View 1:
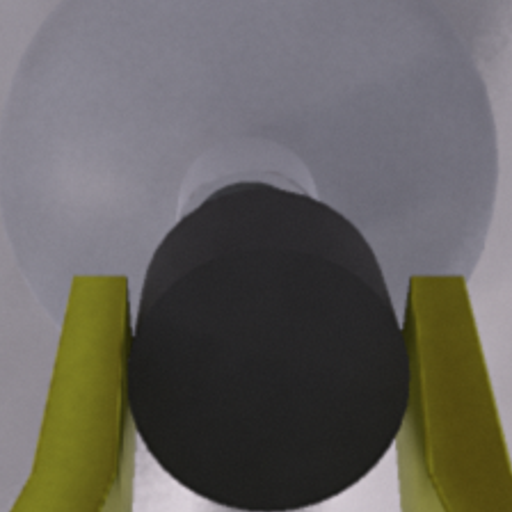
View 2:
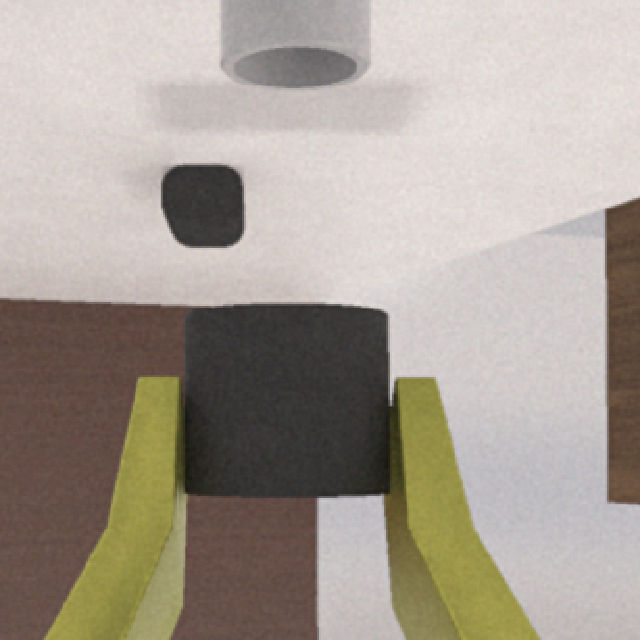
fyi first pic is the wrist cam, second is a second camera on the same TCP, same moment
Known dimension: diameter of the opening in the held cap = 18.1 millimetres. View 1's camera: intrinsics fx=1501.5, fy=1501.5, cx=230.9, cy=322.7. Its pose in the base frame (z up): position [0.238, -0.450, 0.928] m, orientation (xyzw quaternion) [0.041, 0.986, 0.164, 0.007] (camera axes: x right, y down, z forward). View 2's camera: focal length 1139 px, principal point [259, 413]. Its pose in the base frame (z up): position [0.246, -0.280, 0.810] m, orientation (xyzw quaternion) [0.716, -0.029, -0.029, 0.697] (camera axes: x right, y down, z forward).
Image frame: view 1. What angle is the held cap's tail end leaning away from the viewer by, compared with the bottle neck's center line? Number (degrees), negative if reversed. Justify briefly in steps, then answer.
If it were straight, the held cap would be seen about 18° from end-on
It's seen about 18° from end-on
Its tail end leans 18 - 18 = 0°
Final answer: 0

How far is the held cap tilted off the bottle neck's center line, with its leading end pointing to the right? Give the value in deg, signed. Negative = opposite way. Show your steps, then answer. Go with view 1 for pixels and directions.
Leading end at [263, 307]
10 mm back along its center line: [265, 343]
If it were straight, that would be at [265, 343]
The difference has a component of 0.0 px to the right
At about 11.51 px/mm, that's 0.0 / 11.51 = 0.0 mm
Its tail end leans asin(0.0 / 10) = 0° that way
Final answer: 0

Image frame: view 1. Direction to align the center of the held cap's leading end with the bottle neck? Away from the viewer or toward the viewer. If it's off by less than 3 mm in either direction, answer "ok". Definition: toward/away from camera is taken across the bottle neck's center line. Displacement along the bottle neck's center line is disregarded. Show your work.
View 1: leading end at [263, 307], bottle neck at [249, 242]
View 2: leading end at [286, 314], bottle neck at [295, 68]
Let g be the gap along the axis, d the offset away from view 1's camera, and s the offset to the right in view 1
s ≈ 1.0 mm
In view 1 it looks 6.1 mm out along the axis: 0.27 g + 0.96 d - 0.01 s = 6.1
In view 2 it looks 26.3 mm out along the axis: 0.95 g - 0.31 d + 0.01 s = 26.3
Solving: g = 27.2 mm, d = -1.3 mm
Final answer: ok
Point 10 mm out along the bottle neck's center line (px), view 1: [250, 268]
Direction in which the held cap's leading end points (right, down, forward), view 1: [0.00, -0.32, 0.95]
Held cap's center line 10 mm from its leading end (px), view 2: [286, 404]
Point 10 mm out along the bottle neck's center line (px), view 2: [295, 158]
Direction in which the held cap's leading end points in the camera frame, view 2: [0.00, -1.00, 0.03]
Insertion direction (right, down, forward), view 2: [0.00, -1.00, 0.03]
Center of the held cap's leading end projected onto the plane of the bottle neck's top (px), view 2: [286, 72]
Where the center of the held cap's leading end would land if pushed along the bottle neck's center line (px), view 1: [258, 230]

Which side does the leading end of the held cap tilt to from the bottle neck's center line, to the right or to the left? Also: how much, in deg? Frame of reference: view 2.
0 degrees
